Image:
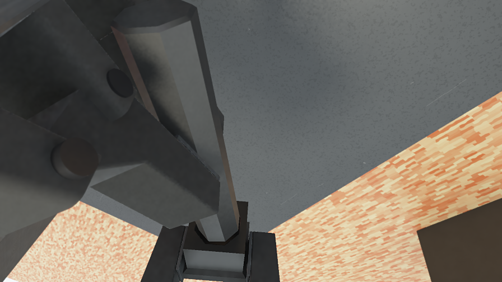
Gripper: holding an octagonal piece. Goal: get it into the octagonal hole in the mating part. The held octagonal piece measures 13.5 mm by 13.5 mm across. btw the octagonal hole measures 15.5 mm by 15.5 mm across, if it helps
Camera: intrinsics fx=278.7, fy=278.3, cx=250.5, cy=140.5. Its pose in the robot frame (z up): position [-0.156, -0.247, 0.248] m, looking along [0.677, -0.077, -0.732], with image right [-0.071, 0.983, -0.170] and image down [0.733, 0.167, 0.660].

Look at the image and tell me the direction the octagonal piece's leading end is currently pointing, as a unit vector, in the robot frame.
[0.99, 0.14, -0.06]
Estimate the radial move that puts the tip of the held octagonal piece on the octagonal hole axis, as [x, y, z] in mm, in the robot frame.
[0.0, -1.1, -1.6]
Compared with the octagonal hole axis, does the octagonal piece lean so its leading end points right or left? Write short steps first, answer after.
Leading end at (219, 223)
50 mm back along its center line: (184, 111)
If it were straight, that would be at (217, 108)
The difference has a component of 33.2 px left
At about 4.55 px/mm, that's 33.2 / 4.55 = 7.3 mm
Its back end leans asin(7.3 / 50) = 8° that way, so its leading end points right
So: Right
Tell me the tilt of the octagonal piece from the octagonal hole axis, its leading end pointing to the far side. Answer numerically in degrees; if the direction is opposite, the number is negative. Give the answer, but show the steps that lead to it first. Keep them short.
Leading end at (219, 223)
50 mm back along its center line: (184, 111)
If it were straight, that would be at (217, 108)
The difference has a component of 1.4 px to the near side
At about 2.74 px/mm, that's 1.4 / 2.74 = 0.5 mm
Its back end leans asin(0.5 / 50) = 1° that way, so its leading end points to the far side
So: 1
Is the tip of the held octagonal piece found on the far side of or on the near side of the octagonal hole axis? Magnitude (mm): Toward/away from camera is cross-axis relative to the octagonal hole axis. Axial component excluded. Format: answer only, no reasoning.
1.8 mm to the near side
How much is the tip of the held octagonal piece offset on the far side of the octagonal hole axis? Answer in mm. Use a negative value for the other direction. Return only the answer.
-1.8
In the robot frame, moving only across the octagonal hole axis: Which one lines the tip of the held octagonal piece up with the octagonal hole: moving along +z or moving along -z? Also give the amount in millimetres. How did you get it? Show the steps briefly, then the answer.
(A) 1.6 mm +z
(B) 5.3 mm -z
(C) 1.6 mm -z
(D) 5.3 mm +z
Move right ≈ -0.6 mm, along [0.00, 0.96, -0.27]
Move to the far side ≈ 1.8 mm, along [-0.01, -0.27, -0.96]
z: -0.6 × -0.27 + 1.8 × -0.96 = -1.6 mm
So: C
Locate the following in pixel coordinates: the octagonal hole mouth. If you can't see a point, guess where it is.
(218, 223)
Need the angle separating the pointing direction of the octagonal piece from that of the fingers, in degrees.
23
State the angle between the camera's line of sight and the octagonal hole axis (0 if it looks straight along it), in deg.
30
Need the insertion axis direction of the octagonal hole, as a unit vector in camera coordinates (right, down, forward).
[-0.07, 0.72, 0.69]
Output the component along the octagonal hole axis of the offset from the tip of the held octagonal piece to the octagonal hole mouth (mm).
3.1
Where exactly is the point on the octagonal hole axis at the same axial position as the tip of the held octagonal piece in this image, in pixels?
(217, 218)
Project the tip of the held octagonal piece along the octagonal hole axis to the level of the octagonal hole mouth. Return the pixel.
(219, 228)
